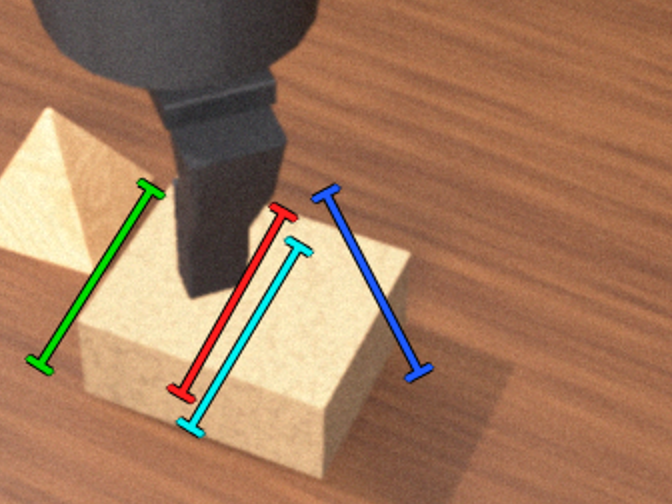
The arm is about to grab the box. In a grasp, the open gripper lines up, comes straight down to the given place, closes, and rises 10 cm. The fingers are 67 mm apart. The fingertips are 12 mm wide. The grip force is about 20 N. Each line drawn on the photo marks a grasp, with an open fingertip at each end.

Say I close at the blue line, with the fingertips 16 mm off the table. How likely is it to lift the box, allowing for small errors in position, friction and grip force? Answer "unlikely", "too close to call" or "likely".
unlikely
